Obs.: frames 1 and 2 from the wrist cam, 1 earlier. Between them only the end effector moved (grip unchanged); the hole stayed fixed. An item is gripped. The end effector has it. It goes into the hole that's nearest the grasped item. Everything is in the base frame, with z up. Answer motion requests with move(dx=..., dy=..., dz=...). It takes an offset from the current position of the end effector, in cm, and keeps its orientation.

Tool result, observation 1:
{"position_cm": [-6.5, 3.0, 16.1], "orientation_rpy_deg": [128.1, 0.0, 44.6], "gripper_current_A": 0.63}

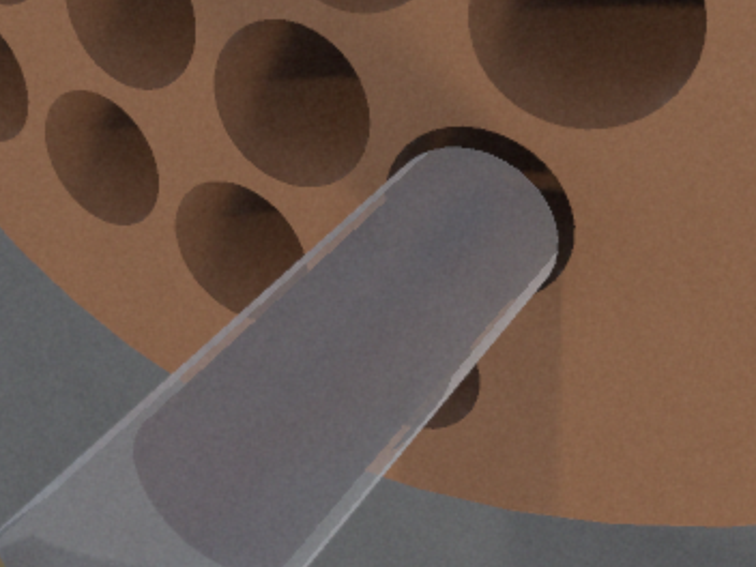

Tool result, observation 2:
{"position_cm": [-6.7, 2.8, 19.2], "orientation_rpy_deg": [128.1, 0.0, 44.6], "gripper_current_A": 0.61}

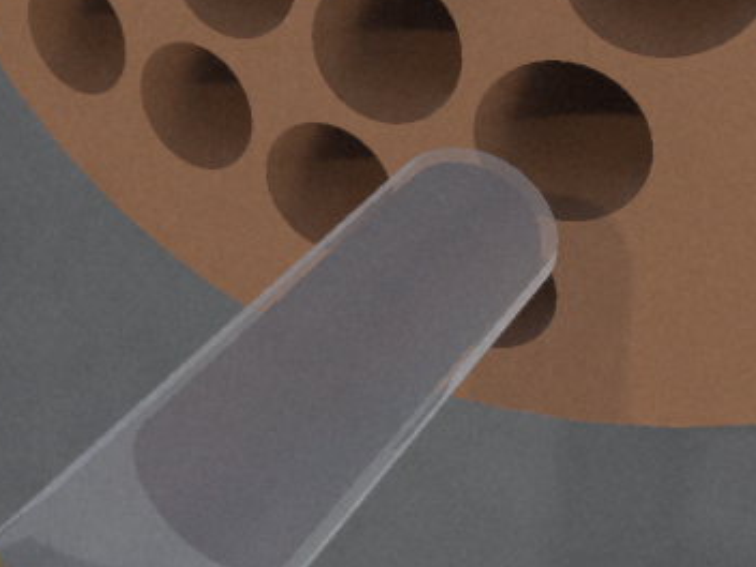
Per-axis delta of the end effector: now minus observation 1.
[-0.2, -0.2, 3.1]
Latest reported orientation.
[128.1, 0.0, 44.6]
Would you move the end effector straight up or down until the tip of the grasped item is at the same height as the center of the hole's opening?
move(dx=0.0, dy=0.0, dz=-3.3)
